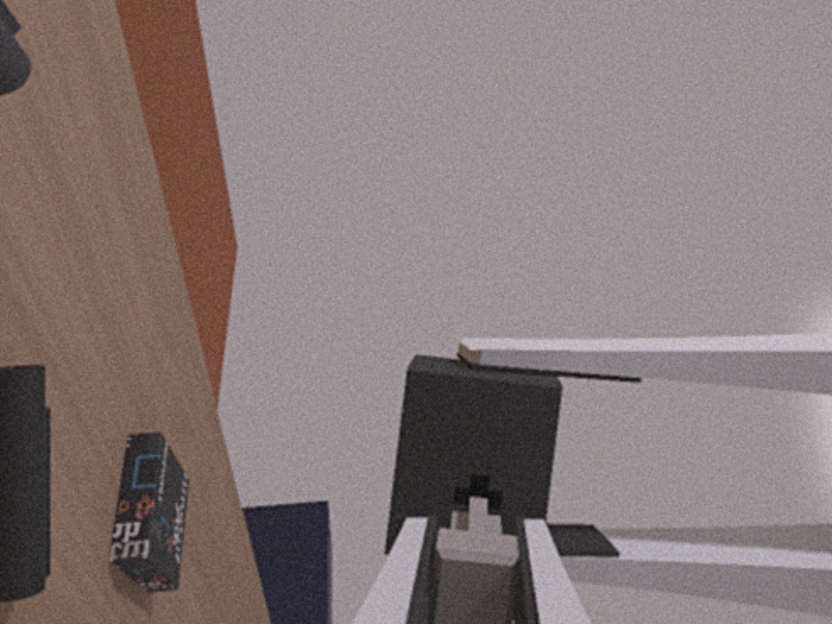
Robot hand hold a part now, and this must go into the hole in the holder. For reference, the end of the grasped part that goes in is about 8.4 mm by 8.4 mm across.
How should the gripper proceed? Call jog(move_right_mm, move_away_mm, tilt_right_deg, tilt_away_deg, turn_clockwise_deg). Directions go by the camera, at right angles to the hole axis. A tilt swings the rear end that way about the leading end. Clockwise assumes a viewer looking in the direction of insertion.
jog(0.3, -0.1, 0, 0, 0)
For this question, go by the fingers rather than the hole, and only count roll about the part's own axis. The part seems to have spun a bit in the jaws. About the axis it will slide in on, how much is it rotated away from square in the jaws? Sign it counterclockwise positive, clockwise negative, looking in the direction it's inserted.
-5°
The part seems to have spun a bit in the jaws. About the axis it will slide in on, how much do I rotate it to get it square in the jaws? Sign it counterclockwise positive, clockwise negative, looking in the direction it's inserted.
5°
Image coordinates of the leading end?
[475, 521]
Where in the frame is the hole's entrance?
[477, 498]
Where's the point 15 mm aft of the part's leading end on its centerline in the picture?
[474, 556]
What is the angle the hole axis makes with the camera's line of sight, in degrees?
18°
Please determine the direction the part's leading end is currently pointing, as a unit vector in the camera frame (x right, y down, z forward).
[-0.04, -0.01, 1.00]
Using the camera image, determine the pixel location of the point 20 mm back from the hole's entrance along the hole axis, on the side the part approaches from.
[476, 538]
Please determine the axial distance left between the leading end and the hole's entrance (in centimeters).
1.19 cm
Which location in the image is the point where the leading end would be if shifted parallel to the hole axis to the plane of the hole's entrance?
[476, 499]
